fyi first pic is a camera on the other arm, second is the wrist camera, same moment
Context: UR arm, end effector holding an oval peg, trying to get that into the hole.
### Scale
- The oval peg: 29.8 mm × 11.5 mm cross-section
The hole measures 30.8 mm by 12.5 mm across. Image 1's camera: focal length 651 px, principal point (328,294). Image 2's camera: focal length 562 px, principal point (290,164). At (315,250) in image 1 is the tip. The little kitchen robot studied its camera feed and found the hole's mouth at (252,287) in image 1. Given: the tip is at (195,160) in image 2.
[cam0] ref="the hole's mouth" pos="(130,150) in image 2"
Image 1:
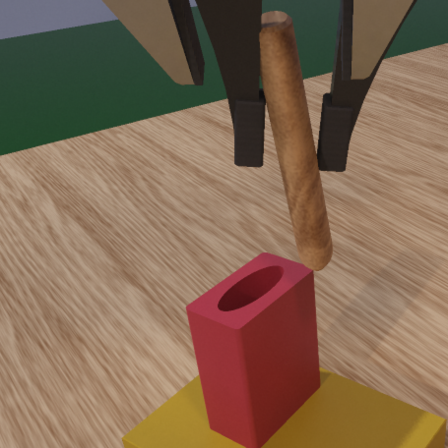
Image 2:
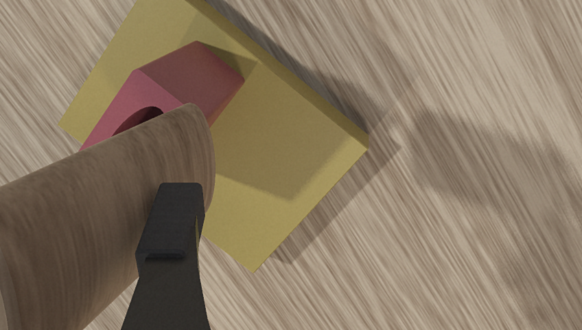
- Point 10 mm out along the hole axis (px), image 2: (114,163)
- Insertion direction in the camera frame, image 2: [0.13, -0.34, 0.93]
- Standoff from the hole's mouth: 11 mm
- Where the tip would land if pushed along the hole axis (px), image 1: (317,279)

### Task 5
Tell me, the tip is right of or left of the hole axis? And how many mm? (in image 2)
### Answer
22 mm right

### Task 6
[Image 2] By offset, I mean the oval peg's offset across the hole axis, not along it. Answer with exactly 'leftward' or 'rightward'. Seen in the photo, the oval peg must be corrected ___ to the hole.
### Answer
leftward
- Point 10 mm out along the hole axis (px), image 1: (248,261)
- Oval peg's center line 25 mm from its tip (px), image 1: (301,179)
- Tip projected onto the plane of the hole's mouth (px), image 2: (207,146)

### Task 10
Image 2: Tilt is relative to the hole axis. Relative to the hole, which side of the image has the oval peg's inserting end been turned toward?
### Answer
Right

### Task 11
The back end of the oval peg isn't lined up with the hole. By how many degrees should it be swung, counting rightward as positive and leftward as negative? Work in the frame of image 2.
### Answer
+7°

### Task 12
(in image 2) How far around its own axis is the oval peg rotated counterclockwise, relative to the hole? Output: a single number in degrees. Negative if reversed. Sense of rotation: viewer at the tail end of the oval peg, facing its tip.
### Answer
+39

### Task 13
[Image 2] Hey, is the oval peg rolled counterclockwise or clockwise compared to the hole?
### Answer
Counterclockwise

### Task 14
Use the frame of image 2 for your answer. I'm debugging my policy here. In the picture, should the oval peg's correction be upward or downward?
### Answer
Downward
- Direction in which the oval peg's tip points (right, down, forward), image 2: [0.25, -0.29, 0.93]

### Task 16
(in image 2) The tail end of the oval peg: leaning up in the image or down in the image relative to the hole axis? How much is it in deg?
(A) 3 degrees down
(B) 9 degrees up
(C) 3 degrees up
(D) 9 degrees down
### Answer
C

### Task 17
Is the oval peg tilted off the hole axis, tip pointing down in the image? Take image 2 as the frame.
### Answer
Yes

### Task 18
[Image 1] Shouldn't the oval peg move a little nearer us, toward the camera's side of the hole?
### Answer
Yes

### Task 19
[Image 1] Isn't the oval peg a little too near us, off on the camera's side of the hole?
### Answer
No
